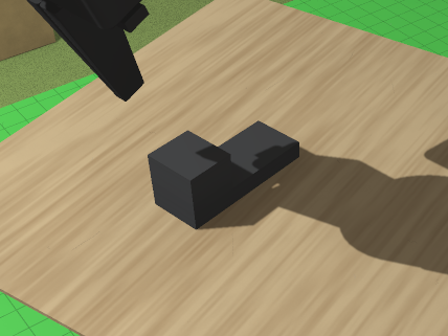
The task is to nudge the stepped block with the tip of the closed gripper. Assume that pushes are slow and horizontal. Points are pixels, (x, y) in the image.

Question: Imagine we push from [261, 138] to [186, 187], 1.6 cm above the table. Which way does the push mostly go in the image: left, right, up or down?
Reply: left

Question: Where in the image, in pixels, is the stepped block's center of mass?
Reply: [213, 171]

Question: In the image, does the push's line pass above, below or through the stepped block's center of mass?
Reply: Through it

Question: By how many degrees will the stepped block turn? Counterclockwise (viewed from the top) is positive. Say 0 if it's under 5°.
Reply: 0
